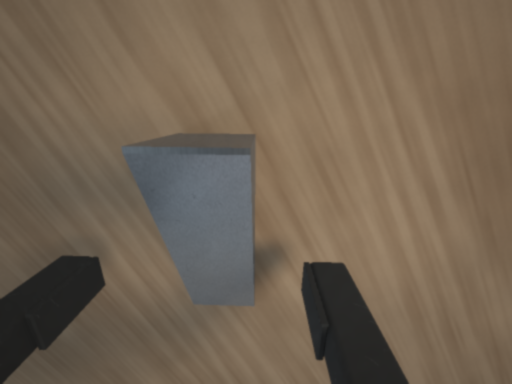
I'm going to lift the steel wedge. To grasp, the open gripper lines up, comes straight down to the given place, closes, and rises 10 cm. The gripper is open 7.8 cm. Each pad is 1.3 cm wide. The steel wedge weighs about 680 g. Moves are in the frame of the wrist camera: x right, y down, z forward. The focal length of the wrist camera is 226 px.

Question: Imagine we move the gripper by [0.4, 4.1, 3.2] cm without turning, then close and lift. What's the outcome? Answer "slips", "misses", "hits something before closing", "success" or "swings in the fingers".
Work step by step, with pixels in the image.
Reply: Open fingertips: [151, 325] and [297, 330]
Their height above the table: 1.8 cm
Way in: clear.
Between the pads: nothing. They close 1.2 cm short of it.
Answer: misses

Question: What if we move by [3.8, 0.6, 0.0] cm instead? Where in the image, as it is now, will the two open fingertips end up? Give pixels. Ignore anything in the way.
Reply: [199, 286] and [400, 291]

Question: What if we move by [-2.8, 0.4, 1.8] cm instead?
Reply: [69, 265] and [234, 269]

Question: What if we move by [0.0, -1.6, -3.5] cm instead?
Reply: [3, 254] and [333, 262]
